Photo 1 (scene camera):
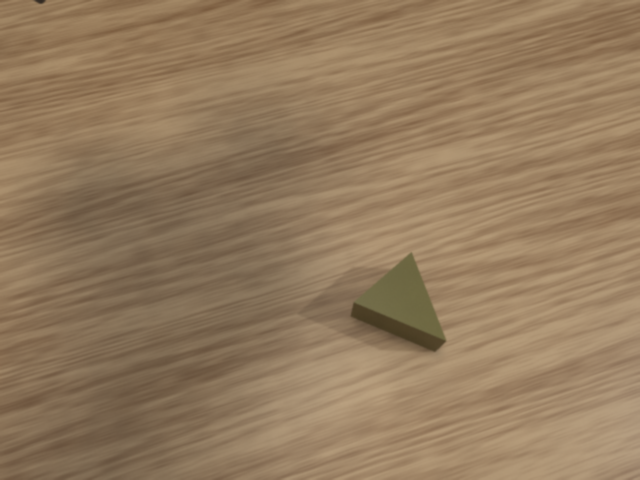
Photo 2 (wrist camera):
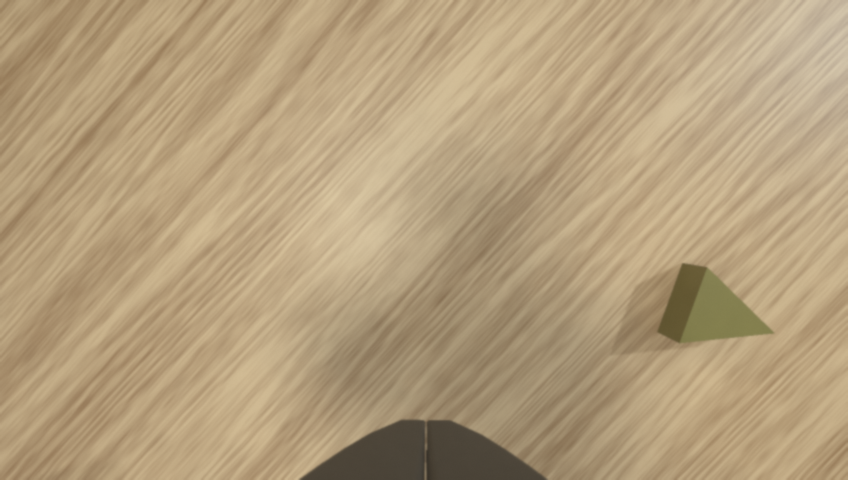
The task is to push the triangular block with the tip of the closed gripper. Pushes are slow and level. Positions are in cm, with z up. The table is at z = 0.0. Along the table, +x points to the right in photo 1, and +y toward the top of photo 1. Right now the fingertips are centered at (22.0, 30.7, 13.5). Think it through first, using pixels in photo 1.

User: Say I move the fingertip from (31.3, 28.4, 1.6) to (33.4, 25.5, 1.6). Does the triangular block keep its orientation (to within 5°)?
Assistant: Center of mass: (399, 304)
Path: (346, 233) to (393, 293)
The line of the push goes through the center of mass.
That leaves almost no lever to turn it.
Answer: Yes
